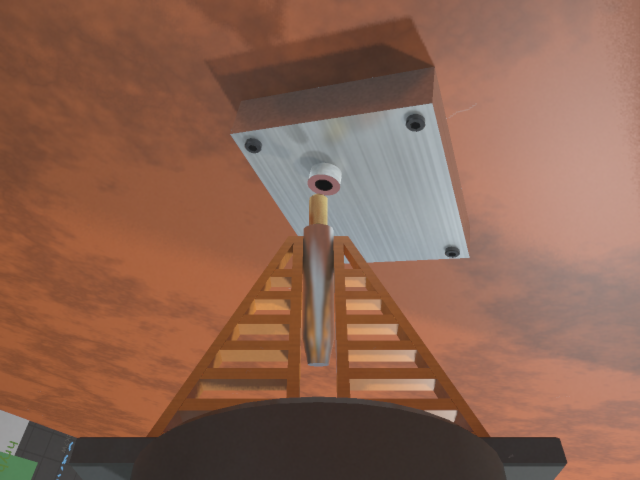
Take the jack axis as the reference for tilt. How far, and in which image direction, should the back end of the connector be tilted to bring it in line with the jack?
10° to the left
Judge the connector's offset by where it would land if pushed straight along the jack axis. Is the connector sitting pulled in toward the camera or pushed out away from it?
Pulled in toward the camera, 3.0 mm.
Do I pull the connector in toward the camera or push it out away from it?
Push it out away from the camera, 3.0 mm.
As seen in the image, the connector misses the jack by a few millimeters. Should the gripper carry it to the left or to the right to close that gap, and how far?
To the right, 1.0 mm
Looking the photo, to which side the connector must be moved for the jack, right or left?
Right
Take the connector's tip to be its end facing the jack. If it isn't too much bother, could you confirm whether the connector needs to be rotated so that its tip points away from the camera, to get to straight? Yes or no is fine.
Yes
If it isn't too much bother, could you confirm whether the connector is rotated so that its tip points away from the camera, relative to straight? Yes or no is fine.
No
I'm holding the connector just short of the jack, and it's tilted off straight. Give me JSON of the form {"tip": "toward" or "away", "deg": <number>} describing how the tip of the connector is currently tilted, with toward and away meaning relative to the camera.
{"tip": "toward", "deg": 10}
